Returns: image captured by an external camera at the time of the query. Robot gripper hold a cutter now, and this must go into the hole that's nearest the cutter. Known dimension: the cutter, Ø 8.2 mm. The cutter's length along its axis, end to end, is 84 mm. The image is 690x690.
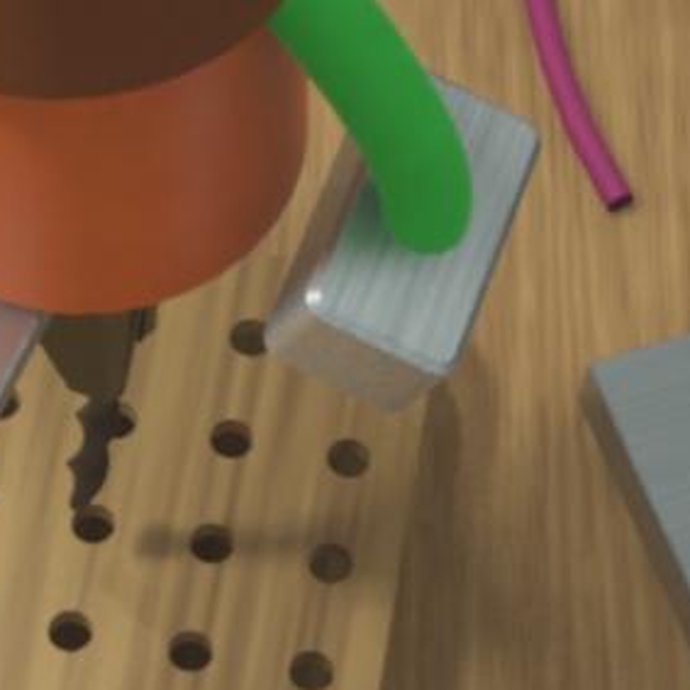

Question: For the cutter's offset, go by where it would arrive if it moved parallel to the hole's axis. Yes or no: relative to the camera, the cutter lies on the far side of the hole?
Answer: No
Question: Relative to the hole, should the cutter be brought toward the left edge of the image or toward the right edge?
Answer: It should be brought toward the right edge.
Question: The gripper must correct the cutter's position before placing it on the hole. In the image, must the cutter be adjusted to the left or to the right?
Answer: To the right
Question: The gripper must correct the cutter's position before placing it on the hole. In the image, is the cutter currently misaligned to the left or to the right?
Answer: To the left
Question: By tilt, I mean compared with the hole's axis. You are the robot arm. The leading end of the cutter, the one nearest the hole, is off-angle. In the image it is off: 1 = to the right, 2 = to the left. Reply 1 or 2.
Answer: 2
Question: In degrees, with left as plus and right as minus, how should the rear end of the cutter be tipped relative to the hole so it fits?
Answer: +5.2°
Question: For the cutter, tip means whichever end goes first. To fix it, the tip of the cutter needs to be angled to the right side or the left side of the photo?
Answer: It needs to be angled to the right side.
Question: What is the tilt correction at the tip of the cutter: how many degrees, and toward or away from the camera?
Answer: 2.5° toward the camera
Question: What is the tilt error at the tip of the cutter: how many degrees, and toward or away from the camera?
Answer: 2.5° away from the camera
